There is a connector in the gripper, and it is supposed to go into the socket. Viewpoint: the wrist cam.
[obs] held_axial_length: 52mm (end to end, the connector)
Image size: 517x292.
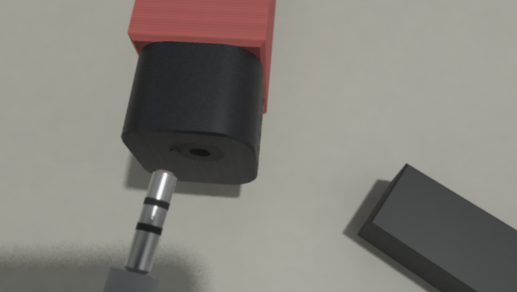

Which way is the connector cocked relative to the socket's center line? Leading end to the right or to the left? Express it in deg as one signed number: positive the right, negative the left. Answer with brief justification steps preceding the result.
Leading end at (166,172)
10 mm back along its center line: (145,242)
If it were straight, that would be at (153,243)
The difference has a component of 9.2 px to the left
At about 7.61 px/mm, that's 9.2 / 7.61 = 1.2 mm
Its tail end leans asin(1.2 / 10) = 7° that way, so its leading end points to the right
Answer: 7

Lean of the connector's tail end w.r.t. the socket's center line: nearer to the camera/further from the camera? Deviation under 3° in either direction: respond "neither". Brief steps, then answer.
If it were straight, the connector would be seen about 73° from end-on
It's seen about 78° from end-on
Its tail end leans 78 - 73 = 5° further from the camera, so its leading end points nearer to the camera
Answer: further

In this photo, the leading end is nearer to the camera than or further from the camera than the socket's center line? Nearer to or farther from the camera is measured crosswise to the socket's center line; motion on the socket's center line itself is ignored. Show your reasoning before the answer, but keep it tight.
Leading end at (166,172), socket at (199,152)
Gap along the axis ≈ 10.7 mm
Pushed straight in, it lands at (177,105)
Its miss has a component of 42.6 px nearer to the camera
Scale that way ≈ 2.24 px/mm
Offset = 42.6 / 2.24 = 19.0 mm
Answer: nearer
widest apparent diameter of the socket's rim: 22 px
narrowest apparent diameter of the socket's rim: 7 px
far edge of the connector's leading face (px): (166,174)
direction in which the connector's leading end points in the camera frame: [0.22, -0.92, 0.33]
